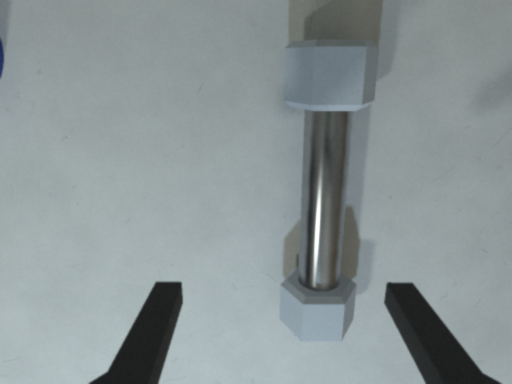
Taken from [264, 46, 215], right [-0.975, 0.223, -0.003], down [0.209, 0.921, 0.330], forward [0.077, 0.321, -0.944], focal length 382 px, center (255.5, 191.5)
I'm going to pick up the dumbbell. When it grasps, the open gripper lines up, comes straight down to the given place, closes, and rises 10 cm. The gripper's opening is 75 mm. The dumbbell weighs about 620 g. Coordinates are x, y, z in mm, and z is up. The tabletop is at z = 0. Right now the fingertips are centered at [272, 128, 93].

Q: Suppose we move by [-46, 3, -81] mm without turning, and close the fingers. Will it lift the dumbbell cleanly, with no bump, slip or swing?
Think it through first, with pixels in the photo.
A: Open fingertips: [289, 198] and [423, 198]
Their height above the table: 12 mm
Way in: clear.
The fingers overlap it by 19 mm from their tips.
Width at the pads: 23 mm
Once gripped, the pads press on it head-on.
Weight: about 620 g
Center of mass: [323, 200], 2 mm horizontally from the middle of where it's gripped
The pads can hold that.
Answer: Yes.
